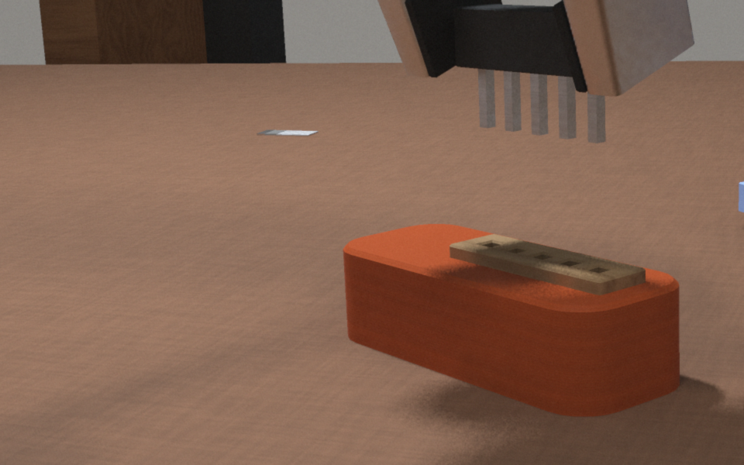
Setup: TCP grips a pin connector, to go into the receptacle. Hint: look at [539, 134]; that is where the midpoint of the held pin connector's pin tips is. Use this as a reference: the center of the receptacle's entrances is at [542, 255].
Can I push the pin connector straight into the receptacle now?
Yes. It's lined up and straight, so push it straight in.

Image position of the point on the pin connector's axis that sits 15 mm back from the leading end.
[538, 60]

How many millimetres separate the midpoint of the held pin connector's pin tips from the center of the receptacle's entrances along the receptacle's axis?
26 mm

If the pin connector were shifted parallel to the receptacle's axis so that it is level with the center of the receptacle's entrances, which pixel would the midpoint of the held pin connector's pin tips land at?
[542, 255]

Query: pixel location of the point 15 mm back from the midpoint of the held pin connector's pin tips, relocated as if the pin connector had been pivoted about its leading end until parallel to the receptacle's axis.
[538, 60]

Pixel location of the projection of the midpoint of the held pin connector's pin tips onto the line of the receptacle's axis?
[539, 134]
